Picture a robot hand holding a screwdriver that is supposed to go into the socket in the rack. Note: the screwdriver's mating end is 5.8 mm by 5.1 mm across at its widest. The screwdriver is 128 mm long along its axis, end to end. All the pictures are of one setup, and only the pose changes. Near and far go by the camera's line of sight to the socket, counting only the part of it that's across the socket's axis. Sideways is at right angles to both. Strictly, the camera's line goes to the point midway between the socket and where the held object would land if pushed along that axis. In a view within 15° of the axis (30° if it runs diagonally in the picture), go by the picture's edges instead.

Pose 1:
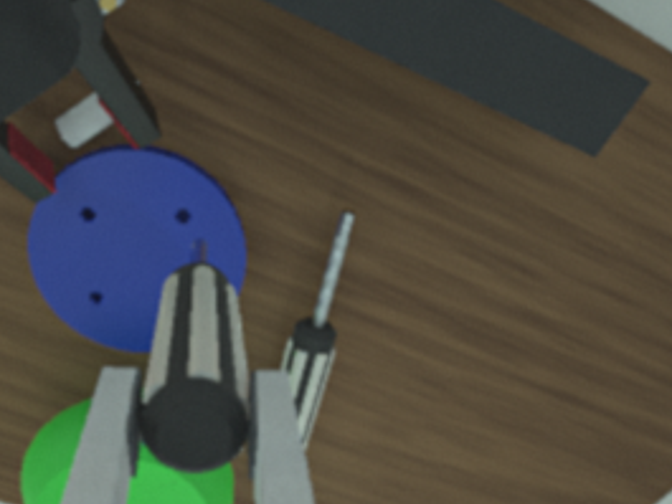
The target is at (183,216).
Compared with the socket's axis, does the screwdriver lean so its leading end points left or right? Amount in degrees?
0 deg
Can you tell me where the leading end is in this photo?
(199,245)

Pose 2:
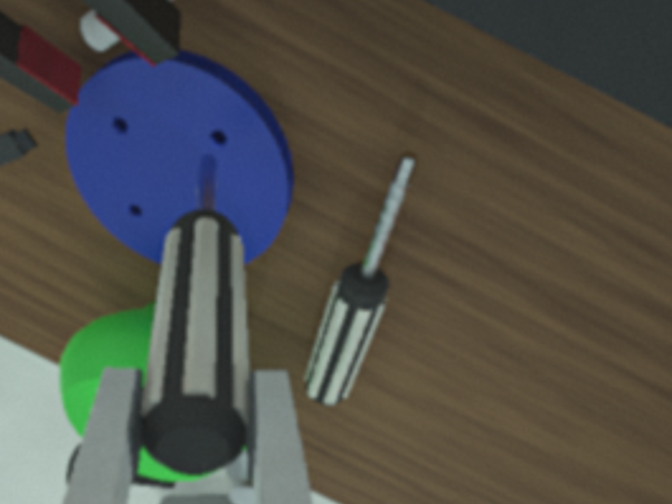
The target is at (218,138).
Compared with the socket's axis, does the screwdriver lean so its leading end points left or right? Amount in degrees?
left, 11 deg
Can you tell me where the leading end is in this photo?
(208,161)

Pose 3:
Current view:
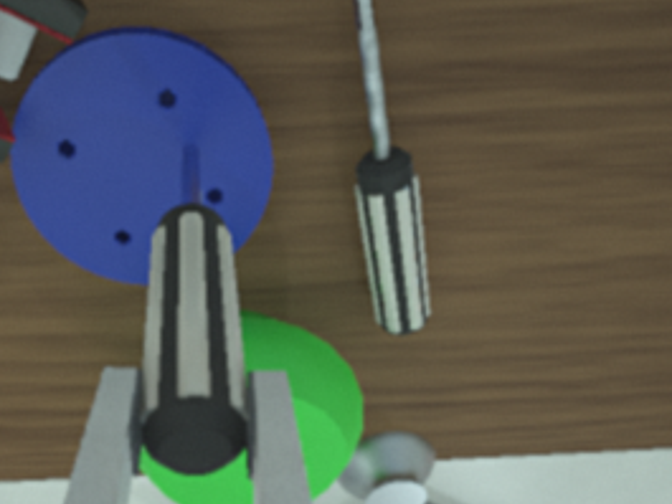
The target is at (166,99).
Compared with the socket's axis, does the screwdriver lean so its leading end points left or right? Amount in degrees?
right, 1 deg
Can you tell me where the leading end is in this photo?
(190,151)

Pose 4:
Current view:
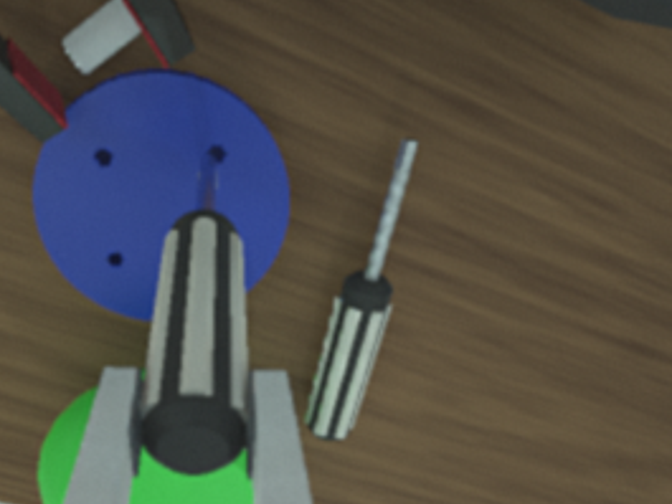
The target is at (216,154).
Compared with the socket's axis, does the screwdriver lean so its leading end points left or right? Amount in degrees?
right, 5 deg
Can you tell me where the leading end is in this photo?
(208,161)

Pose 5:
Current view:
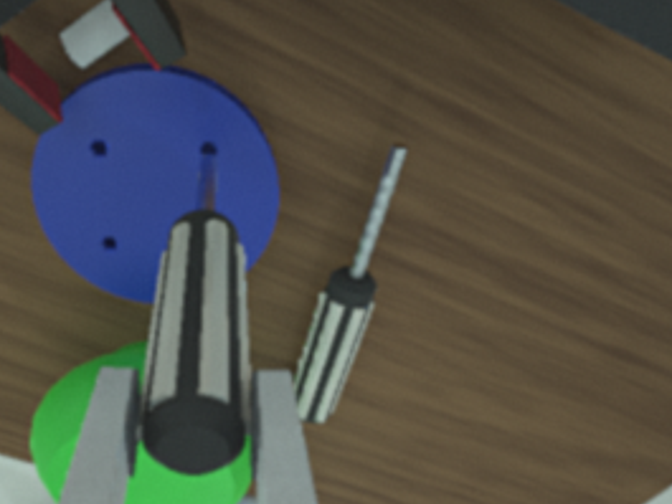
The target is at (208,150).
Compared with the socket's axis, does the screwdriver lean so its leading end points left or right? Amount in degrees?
0 deg
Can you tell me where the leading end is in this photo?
(208,161)

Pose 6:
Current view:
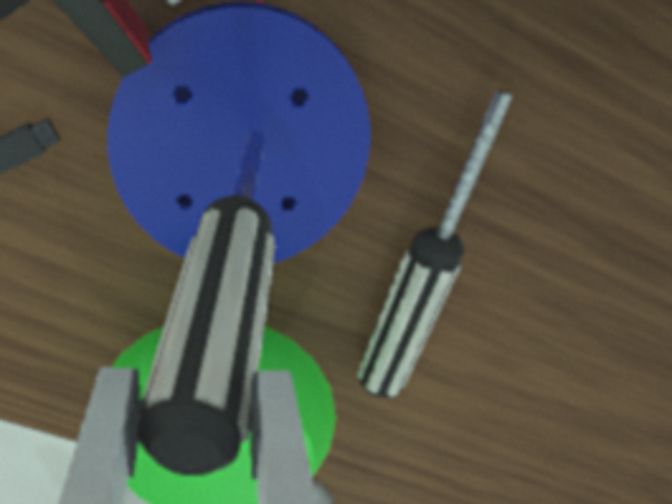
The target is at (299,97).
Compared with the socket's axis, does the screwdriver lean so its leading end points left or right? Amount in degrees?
right, 8 deg
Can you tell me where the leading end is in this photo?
(256,138)

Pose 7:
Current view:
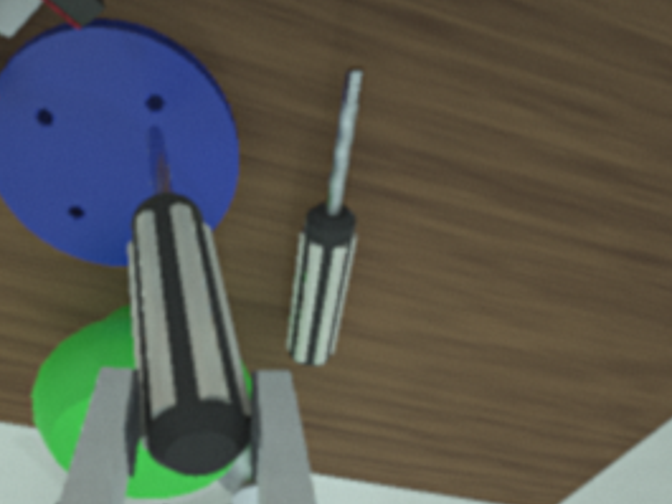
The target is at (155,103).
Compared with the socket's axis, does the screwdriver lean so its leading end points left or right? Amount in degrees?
left, 7 deg
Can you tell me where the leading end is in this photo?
(154,133)

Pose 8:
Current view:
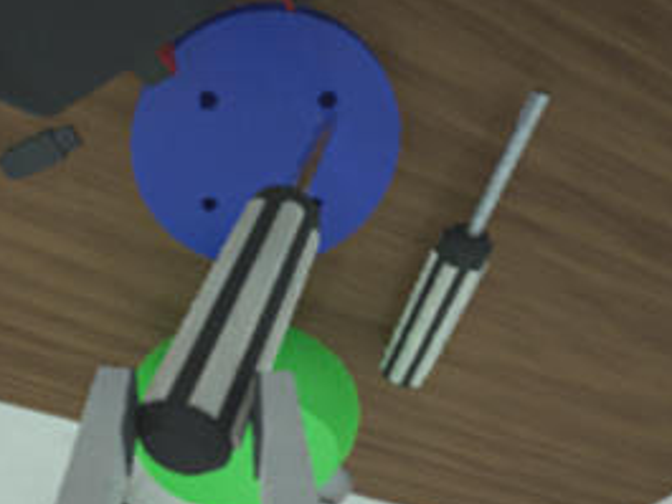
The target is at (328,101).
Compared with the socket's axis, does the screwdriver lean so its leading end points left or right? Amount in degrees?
right, 18 deg
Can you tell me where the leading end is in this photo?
(330,117)
